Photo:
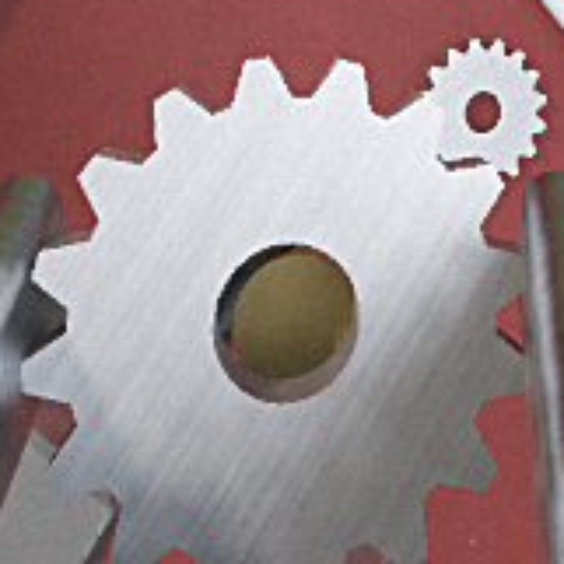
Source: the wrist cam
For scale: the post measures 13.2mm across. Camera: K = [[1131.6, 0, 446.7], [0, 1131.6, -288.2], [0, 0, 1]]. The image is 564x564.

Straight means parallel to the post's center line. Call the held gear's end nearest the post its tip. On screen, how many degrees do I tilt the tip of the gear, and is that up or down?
6°, down

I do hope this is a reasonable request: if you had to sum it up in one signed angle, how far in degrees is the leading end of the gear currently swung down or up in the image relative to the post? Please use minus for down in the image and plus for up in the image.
+6°

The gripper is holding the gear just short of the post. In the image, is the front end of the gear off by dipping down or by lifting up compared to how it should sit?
up

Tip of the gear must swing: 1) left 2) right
2

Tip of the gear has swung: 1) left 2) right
1

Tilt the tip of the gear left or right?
Right

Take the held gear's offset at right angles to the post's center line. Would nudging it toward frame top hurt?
Yes

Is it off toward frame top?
Yes
